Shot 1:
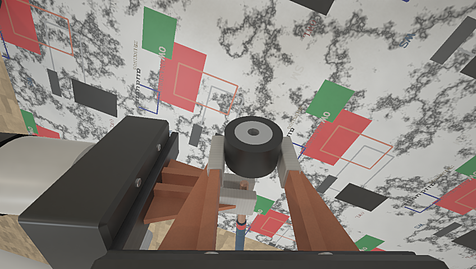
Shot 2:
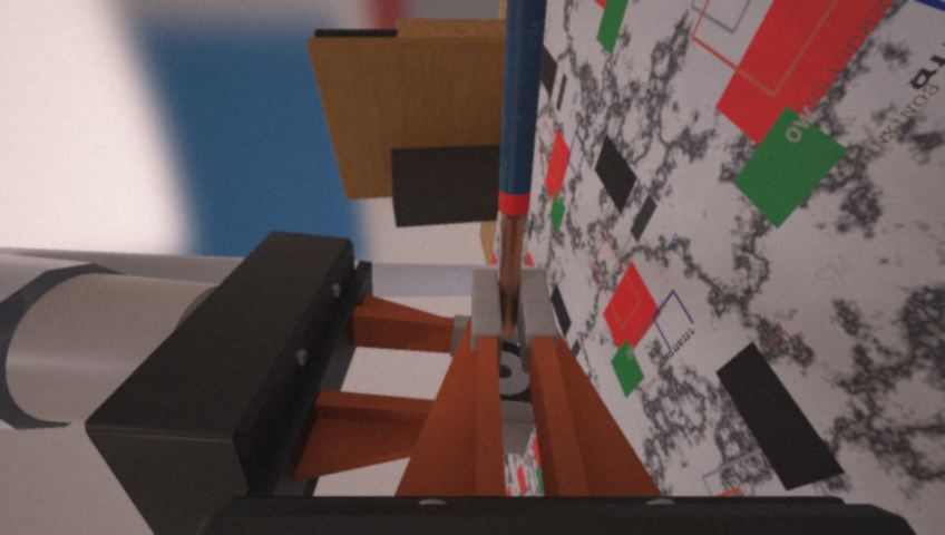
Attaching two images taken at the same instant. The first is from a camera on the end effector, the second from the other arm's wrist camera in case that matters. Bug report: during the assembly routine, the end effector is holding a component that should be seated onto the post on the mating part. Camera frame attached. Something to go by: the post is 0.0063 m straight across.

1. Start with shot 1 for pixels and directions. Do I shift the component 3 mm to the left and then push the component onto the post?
No. Tilt the component's rear end 7° away from the viewer, pivoting on its leading end. Then make that move, and push it straight on.
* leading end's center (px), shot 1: (250, 158)
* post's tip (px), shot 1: (244, 182)
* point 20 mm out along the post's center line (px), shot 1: (246, 159)
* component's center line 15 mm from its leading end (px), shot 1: (252, 140)
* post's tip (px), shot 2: (506, 333)
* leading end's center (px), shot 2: (502, 371)
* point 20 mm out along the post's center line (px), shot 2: (503, 375)
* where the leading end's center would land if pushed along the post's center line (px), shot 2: (505, 327)
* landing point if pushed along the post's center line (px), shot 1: (248, 182)

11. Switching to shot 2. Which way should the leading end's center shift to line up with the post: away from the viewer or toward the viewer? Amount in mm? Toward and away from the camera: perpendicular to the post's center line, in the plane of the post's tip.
3 mm toward

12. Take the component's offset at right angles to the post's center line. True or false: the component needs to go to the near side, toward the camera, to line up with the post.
True

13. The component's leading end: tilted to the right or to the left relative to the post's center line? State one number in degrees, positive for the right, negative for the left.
7

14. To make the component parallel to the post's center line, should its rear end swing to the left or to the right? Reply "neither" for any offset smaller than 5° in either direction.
right
